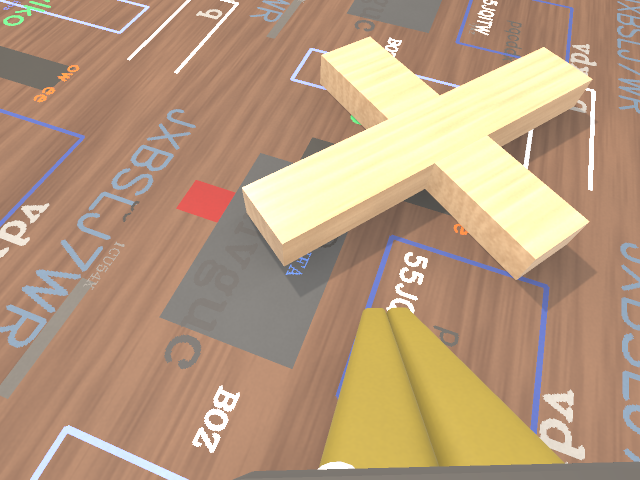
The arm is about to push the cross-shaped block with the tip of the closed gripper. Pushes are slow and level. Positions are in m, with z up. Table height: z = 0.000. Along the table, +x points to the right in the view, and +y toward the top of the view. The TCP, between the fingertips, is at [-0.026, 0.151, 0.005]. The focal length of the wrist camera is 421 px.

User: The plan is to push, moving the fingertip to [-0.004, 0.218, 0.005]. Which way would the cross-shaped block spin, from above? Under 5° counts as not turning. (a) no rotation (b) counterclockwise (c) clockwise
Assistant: a
